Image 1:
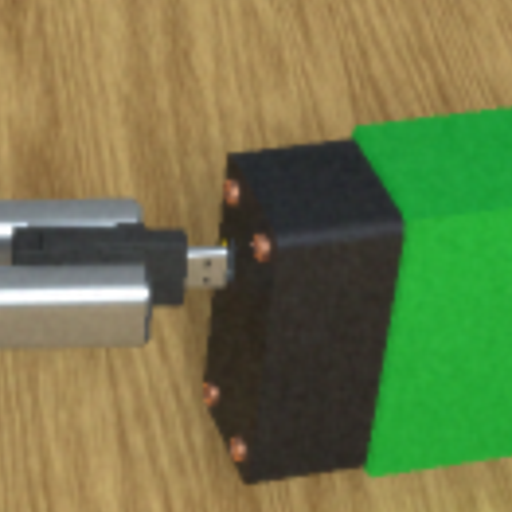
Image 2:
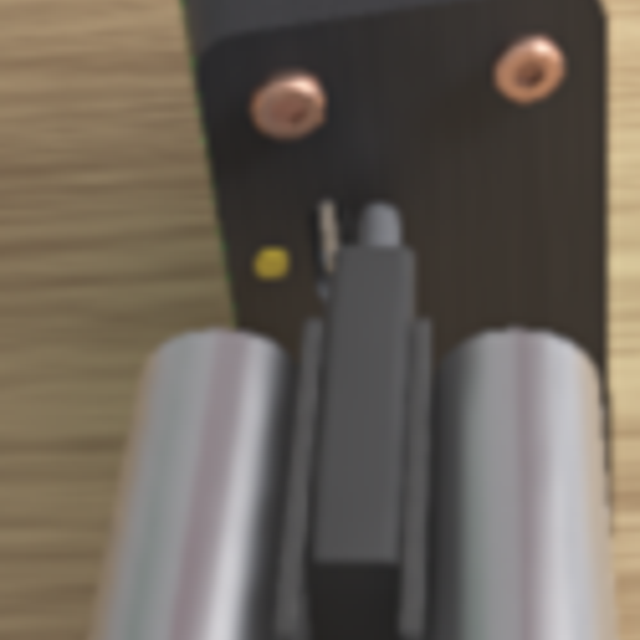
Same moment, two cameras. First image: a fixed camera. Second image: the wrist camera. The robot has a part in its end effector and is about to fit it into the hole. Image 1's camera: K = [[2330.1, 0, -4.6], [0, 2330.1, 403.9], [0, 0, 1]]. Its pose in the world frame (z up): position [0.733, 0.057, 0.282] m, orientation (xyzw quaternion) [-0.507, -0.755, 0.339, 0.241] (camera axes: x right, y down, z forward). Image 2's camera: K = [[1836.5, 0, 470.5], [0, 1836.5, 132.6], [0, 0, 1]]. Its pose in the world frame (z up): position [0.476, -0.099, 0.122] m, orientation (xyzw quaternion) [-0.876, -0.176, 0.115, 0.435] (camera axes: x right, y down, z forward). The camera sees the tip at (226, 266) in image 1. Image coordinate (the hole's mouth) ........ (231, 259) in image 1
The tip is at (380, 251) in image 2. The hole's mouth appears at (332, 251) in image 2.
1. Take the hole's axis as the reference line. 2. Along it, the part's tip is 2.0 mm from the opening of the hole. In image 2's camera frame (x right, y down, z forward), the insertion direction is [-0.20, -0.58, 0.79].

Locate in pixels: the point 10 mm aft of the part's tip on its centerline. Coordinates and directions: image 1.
(166, 268)
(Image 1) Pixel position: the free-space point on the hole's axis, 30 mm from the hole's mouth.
(60, 282)
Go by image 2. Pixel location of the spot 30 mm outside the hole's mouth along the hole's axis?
(407, 599)
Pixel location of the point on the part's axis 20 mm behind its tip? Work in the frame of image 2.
(366, 480)
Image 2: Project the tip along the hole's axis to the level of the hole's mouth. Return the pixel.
(375, 232)
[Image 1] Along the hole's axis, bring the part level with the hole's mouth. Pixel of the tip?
(237, 265)
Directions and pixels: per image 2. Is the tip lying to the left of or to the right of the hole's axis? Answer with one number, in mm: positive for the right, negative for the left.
3.1
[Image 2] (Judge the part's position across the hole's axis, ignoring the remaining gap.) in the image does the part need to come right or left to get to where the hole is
left
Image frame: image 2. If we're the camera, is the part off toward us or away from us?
toward us
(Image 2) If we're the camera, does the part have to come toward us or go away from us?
away from us
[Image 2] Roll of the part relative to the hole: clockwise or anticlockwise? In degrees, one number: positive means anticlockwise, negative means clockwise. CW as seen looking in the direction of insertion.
-2.7
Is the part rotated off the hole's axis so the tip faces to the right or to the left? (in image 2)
right
